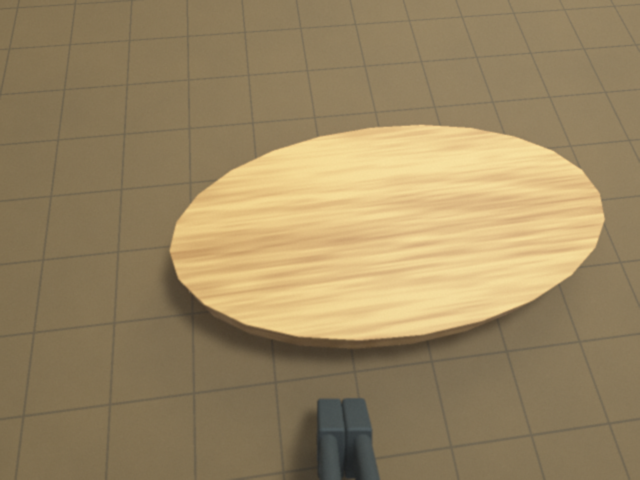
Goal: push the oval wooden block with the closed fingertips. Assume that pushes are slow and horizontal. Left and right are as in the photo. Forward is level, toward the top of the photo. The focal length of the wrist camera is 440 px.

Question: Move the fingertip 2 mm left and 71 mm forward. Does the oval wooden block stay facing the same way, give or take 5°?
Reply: No
